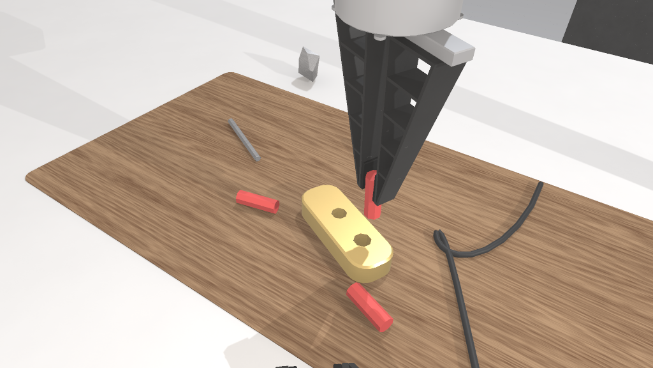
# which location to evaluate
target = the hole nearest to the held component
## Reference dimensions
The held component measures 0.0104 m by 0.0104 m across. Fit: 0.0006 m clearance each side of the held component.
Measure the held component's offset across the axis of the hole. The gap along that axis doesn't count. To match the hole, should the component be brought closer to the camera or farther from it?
Closer
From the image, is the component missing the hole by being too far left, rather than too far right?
No
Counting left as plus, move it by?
4.4 mm
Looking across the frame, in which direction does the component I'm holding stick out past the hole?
To the right.
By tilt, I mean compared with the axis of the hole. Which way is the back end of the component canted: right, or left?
It's canted left.
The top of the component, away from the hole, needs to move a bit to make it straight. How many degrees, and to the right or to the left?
3.1° to the right
